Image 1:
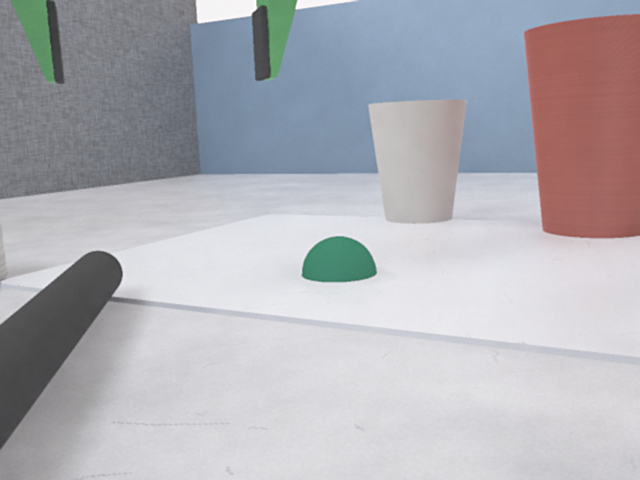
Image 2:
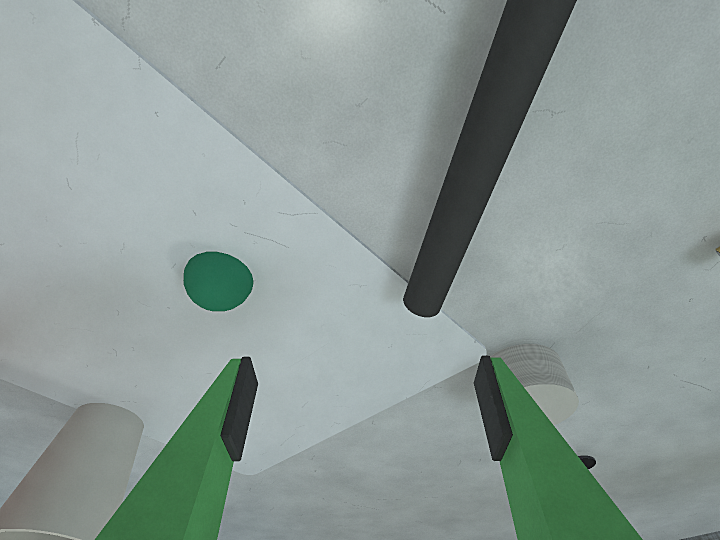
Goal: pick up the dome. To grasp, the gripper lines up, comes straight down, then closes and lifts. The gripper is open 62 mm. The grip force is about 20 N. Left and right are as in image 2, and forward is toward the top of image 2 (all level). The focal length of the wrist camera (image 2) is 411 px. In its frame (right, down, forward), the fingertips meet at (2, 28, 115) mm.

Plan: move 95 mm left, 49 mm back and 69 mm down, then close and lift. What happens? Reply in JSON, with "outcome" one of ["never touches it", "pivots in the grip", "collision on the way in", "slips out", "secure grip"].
{"outcome": "collision on the way in"}

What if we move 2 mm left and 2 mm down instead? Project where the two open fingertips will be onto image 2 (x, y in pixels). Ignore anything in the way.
(248, 363) and (466, 362)

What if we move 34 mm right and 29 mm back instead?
(375, 423) and (566, 423)

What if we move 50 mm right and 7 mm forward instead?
(436, 355) and (668, 354)

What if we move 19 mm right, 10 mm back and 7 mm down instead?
(325, 369) and (527, 368)

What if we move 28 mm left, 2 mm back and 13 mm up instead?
(139, 415) and (378, 414)

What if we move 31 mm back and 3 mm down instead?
(271, 419) and (458, 418)
